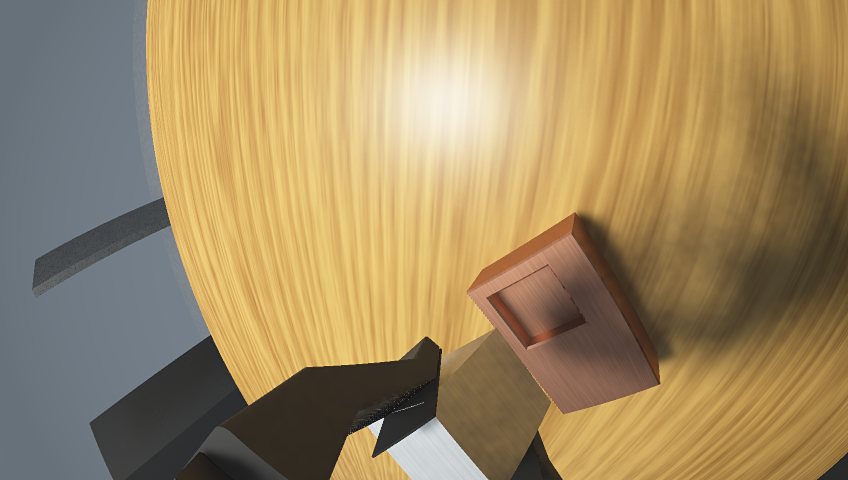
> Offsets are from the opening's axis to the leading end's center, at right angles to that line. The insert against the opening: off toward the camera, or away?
away
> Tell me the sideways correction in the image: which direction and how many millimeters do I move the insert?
Right, 7.0 mm
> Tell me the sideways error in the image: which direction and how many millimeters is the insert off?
Left, 7.0 mm
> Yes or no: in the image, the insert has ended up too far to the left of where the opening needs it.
Yes
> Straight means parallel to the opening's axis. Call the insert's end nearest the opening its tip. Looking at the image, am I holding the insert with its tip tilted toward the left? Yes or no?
No
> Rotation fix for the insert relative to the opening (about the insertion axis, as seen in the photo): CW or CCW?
CW
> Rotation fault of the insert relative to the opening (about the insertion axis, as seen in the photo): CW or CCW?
CCW
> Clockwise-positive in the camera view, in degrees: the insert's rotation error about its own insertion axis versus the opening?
-5.8°
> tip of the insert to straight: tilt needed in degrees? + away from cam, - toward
-6.7°
